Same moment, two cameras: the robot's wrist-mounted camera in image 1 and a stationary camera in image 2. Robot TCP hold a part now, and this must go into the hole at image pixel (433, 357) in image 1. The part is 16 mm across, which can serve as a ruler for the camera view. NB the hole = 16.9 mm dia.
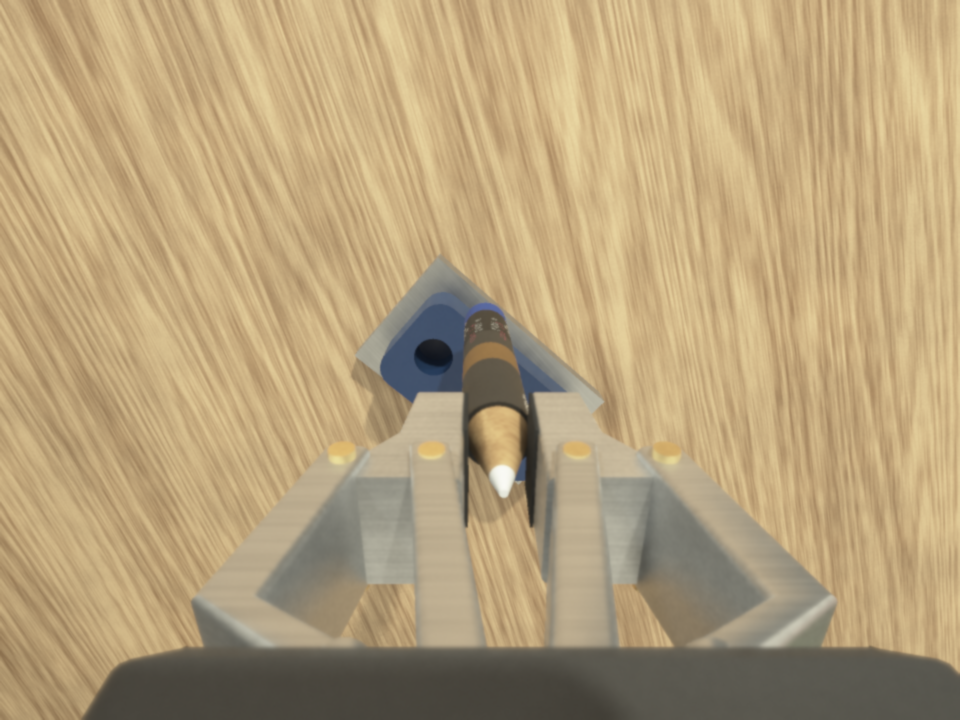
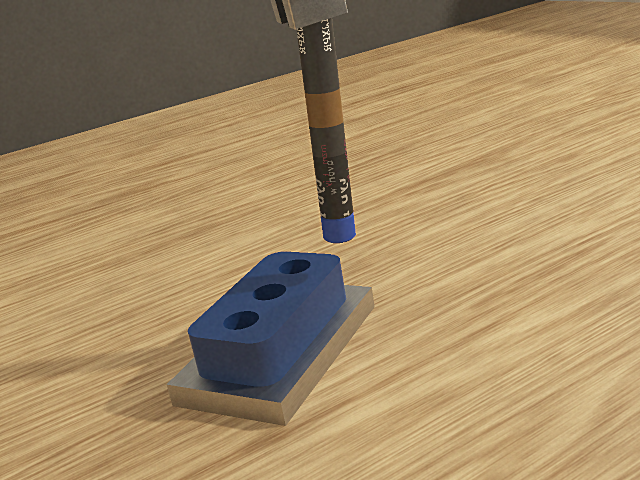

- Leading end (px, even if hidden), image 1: [485, 322]
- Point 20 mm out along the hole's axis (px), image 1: [430, 373]
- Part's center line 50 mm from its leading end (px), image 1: [489, 360]
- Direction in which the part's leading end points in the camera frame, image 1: [-0.01, -0.30, 0.95]
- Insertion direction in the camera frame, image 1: [0.00, -0.34, 0.94]
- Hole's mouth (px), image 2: [294, 266]
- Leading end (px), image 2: [339, 237]
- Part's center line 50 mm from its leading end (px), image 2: [328, 139]
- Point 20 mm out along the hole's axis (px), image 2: [288, 231]
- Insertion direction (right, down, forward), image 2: [0.16, 0.90, 0.40]
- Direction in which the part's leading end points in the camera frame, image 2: [0.12, 0.91, 0.40]
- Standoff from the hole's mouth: 19 mm
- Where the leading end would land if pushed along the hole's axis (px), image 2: [345, 272]
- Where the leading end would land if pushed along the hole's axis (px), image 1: [484, 310]
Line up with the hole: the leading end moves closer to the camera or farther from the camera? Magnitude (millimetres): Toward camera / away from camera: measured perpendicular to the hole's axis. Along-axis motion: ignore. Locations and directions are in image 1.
Farther, 23 mm
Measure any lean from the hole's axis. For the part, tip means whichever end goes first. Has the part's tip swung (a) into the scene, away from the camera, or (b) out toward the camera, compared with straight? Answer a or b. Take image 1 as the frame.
a
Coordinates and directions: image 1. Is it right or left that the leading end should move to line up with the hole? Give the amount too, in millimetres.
Left, 20 mm
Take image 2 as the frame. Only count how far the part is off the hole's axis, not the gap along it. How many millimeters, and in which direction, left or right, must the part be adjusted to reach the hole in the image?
25 mm, left
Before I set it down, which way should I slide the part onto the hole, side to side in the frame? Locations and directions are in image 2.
Left
